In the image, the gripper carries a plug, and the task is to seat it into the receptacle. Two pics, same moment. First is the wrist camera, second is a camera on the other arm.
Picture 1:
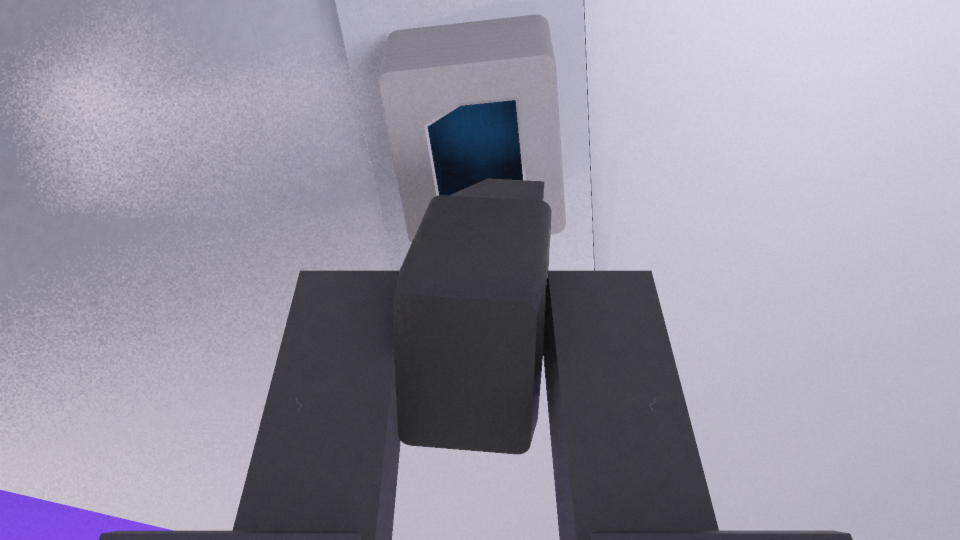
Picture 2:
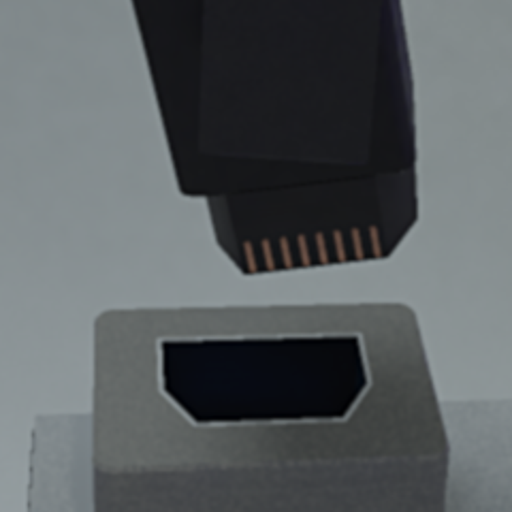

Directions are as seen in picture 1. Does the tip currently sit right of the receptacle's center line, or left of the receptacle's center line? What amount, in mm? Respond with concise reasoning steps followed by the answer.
Tip at (495, 238), receptacle at (477, 159)
Gap along the axis ≈ 16.2 mm
Pushed straight in, it lands at (494, 183)
Its miss has a component of 16.9 px right
Scale that way ≈ 5.98 px/mm
Offset = 16.9 / 5.98 = 2.8 mm
So: Right, 2.8 mm
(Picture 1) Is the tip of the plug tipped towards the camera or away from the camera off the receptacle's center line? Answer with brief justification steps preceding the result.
Tip at (495, 238)
30 mm back along its center line: (472, 339)
If it were straight, that would be at (499, 377)
The difference has a component of 34.6 px towards the camera
At about 5.92 px/mm, that's 34.6 / 5.92 = 5.8 mm
Its rear end leans asin(5.8 / 30) = 11° that way, so its tip points away from the camera
So: Away
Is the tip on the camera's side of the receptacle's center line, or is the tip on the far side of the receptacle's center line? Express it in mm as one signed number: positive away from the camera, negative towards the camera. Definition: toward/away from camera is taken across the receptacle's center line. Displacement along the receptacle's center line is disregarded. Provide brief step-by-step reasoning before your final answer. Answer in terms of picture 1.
Picture 1: tip at (495, 238), receptacle at (477, 159)
Picture 2: tip at (318, 224), receptacle at (265, 378)
Let g be the gap along the axis, d the offset away from picture 1's camera, and s the offset to the right in picture 1
s ≈ 2.8 mm
In picture 1 it looks 12.0 mm out along the axis: 0.5 g + 0.87 d - 0.02 s = 12.0
In picture 2 it looks 14.9 mm out along the axis: 0.83 g - 0.01 d + 0.56 s = 14.9
Solving: g = 16.1 mm, d = 4.6 mm
So: +4.6
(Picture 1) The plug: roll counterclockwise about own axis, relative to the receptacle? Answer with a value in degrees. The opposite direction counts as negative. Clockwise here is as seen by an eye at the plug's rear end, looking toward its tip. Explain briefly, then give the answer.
Across its tip, its midline runs from (450, 236) to (541, 241)
Matched to the receptacle, that would run from (450, 240) to (541, 236)
So it's rolled about 7° clockwise
So: -7
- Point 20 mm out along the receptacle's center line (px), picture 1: (476, 228)
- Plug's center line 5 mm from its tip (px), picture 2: (309, 182)
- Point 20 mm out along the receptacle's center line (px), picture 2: (270, 202)
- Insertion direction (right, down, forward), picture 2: [-0.08, 0.87, 0.48]
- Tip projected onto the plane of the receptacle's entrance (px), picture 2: (312, 363)
